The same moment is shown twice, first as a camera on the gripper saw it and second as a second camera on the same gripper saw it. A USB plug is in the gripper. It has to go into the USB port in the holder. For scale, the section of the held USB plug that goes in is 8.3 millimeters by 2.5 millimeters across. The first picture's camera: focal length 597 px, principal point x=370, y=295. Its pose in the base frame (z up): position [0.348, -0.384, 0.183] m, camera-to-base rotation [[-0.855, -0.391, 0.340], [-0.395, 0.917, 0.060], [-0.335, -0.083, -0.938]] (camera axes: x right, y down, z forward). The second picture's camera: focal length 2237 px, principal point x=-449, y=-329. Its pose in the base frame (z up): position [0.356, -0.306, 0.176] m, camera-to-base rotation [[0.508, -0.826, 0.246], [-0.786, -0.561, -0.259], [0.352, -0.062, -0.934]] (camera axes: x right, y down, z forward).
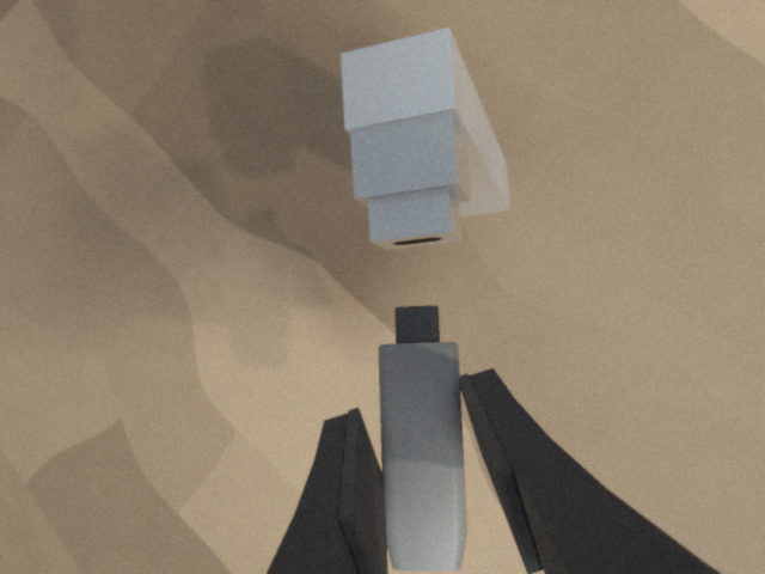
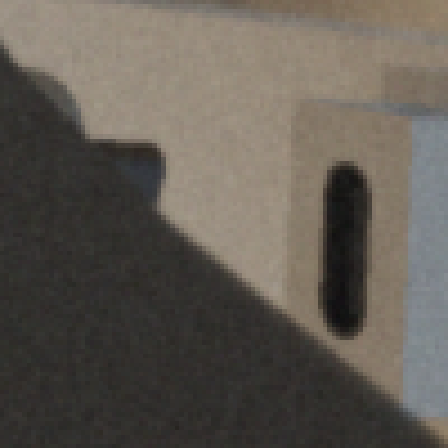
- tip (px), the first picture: x=416, y=306
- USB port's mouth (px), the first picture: x=417, y=241
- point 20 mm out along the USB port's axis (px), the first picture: x=424, y=347
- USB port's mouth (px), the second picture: x=345, y=250
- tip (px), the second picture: x=142, y=218
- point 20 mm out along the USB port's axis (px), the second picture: x=29, y=244
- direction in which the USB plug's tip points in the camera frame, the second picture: [0.92, 0.12, 0.37]
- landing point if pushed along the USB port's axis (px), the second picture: x=330, y=222
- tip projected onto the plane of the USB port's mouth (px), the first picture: x=412, y=243
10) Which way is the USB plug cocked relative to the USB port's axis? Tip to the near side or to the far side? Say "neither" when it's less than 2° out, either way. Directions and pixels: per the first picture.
neither
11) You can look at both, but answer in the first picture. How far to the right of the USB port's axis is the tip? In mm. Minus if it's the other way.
-0.9
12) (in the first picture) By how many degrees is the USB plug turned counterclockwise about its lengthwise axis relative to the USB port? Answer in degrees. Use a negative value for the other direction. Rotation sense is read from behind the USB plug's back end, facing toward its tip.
-13
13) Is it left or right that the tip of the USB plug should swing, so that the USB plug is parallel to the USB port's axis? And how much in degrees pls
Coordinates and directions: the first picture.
1° left
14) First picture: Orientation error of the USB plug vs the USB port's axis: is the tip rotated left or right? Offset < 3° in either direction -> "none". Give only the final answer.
none
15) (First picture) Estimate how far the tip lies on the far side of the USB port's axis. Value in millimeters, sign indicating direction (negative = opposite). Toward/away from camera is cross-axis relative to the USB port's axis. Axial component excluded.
1.6
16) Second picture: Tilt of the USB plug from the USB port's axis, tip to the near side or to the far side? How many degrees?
2° to the far side
